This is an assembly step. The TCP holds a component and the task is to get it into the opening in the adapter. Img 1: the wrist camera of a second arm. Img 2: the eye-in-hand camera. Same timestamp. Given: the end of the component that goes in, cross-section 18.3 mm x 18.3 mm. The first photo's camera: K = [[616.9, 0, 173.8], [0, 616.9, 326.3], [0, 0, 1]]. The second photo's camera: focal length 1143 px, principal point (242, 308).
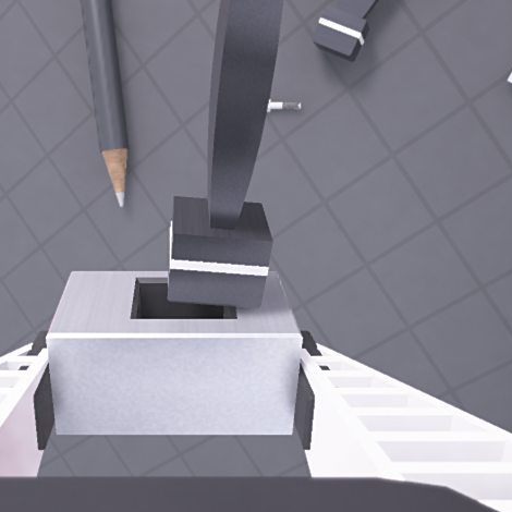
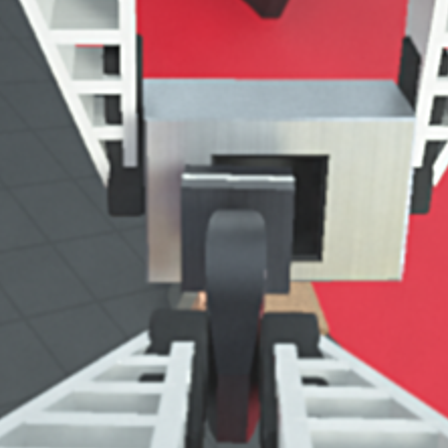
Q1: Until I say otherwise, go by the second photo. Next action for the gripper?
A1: Tilt the component's back end 3° right and 7° away from the camera, pivoting on its leading end. Move the component 5.6 mm right and 1.8 mm away from the camera. Then slide it straight in.
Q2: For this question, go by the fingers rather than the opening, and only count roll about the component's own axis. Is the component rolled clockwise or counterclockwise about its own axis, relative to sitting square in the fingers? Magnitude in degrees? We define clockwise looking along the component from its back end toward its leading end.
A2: 0°
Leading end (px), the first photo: (211, 283)
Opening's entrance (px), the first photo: (183, 296)
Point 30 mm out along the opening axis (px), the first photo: (184, 151)
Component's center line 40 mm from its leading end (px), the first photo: (238, 80)
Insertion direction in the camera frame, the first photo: [0.00, 0.89, 0.46]
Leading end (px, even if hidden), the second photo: (237, 215)
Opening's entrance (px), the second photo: (268, 209)
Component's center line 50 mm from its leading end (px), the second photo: (234, 325)
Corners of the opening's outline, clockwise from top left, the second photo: (216, 159), (323, 159), (317, 257), (214, 258)
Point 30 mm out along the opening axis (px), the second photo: (287, 285)
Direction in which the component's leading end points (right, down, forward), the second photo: [0.00, -0.37, 0.93]
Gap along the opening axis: 3.2 mm
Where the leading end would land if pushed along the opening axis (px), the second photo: (235, 208)
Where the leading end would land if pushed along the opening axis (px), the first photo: (211, 297)
